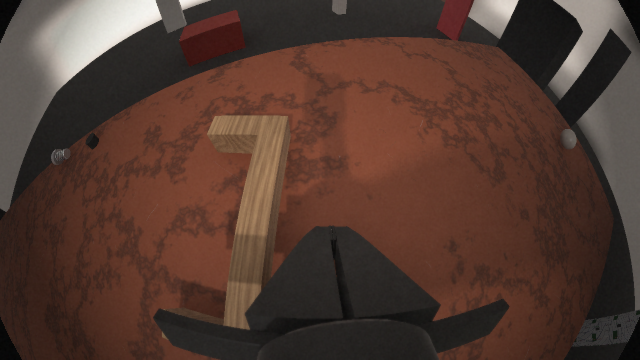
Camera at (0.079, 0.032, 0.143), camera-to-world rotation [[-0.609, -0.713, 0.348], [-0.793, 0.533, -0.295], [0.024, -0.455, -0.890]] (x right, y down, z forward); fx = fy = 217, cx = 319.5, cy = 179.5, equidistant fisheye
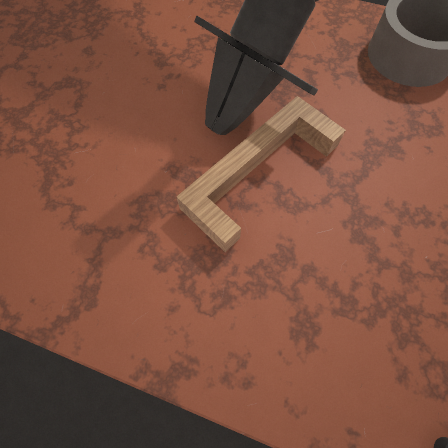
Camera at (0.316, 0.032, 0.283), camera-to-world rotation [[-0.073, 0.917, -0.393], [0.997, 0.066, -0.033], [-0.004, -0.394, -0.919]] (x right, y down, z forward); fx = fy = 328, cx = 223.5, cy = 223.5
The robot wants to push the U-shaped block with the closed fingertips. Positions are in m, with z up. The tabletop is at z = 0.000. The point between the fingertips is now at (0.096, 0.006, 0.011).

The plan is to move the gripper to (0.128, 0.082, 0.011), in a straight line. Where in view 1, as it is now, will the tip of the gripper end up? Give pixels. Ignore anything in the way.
(206, 261)

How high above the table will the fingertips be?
0.011 m

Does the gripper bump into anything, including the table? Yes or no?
Yes

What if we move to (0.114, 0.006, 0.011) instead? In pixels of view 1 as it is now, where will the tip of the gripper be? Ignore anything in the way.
(313, 213)
